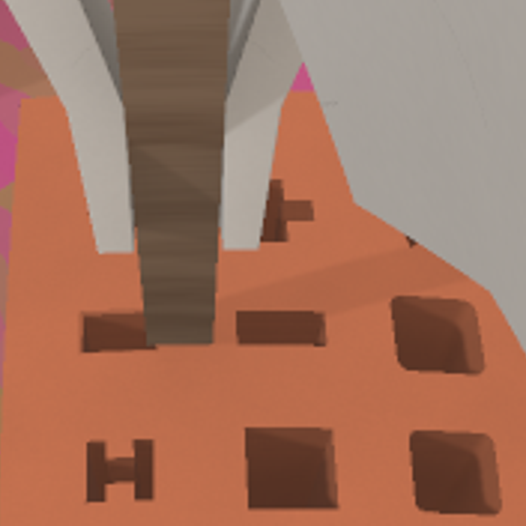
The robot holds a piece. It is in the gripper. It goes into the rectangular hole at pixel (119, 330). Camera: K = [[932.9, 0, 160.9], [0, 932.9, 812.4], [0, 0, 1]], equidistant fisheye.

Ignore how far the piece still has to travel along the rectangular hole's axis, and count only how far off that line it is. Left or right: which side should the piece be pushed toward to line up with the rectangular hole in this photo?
left
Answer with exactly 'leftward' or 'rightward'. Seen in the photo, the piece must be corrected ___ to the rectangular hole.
leftward
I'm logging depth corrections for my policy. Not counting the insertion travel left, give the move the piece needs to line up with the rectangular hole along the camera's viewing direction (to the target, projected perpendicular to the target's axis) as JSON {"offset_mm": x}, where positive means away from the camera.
{"offset_mm": 2.3}
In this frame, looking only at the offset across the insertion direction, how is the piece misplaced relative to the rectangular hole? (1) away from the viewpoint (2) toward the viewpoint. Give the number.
2
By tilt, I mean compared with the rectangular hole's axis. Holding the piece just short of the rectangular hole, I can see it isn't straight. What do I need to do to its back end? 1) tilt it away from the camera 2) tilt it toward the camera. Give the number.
1
